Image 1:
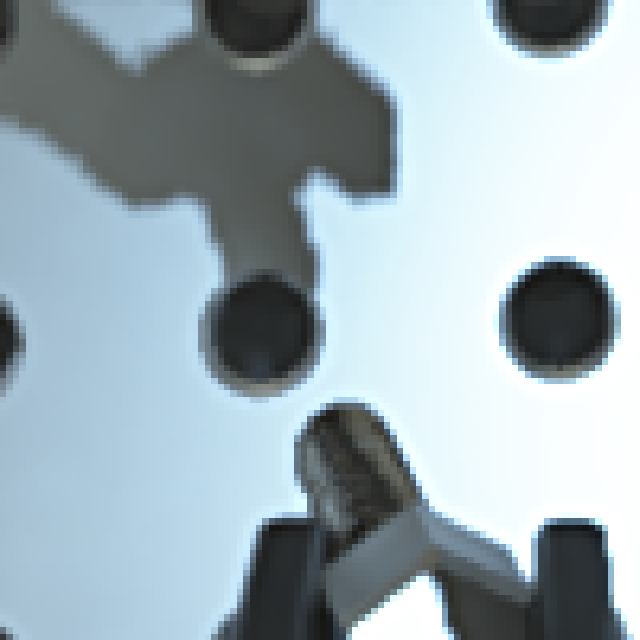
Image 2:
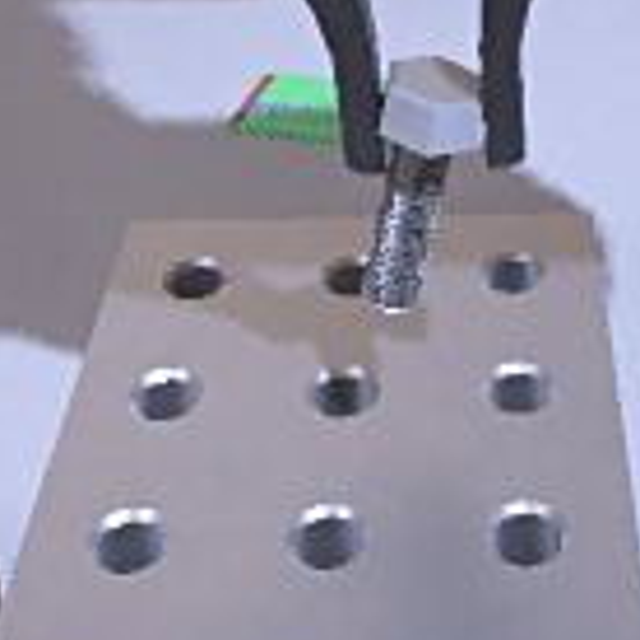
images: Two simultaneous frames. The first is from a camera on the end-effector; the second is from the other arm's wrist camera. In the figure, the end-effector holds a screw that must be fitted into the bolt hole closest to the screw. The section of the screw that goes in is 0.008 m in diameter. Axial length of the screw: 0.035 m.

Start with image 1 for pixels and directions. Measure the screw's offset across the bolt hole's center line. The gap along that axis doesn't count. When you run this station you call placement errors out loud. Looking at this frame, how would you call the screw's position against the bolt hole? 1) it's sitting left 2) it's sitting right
2
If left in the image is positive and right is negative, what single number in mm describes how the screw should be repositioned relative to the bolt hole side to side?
+8 mm
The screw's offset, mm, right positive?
8 mm
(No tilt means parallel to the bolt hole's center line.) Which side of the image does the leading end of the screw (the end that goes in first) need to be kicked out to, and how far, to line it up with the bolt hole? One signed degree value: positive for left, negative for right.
-13°
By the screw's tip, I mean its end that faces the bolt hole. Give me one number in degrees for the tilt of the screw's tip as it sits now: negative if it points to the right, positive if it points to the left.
+13°
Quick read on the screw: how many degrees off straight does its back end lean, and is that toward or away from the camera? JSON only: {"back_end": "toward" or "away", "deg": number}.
{"back_end": "toward", "deg": 2}
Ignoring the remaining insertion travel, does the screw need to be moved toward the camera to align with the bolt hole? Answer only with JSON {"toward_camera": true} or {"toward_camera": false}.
{"toward_camera": true}
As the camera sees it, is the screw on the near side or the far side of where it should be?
the far side
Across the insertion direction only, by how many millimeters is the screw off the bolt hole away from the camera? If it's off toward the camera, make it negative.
+1 mm
